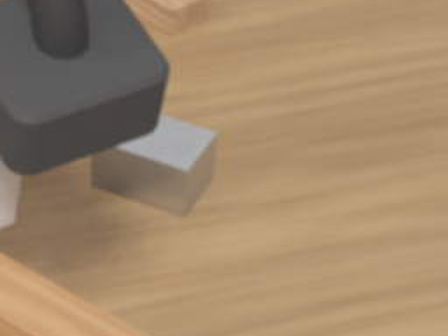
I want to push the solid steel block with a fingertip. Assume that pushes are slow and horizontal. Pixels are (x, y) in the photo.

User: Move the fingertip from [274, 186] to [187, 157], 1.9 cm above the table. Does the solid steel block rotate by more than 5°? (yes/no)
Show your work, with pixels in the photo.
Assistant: In the photo, it goes mostly left.
The center of mass is at [153, 159]. Projected to the push's height, it's at [154, 146].
The push's line passes through the center of mass.
Pushing left, through the center of mass, slides it with almost no turn.
Answer: no
